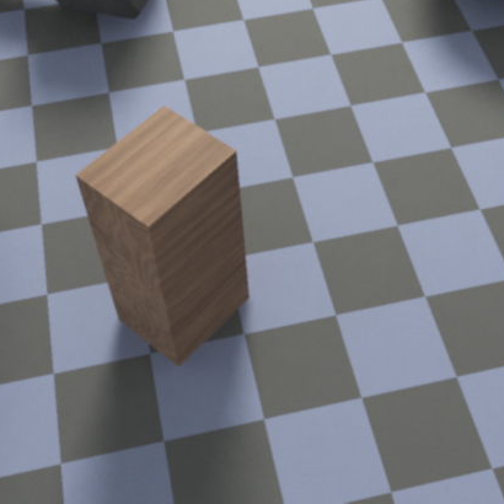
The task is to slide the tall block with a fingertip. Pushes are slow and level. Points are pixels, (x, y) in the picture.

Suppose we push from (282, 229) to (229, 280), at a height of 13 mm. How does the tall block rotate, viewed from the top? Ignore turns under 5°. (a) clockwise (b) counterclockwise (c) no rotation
a
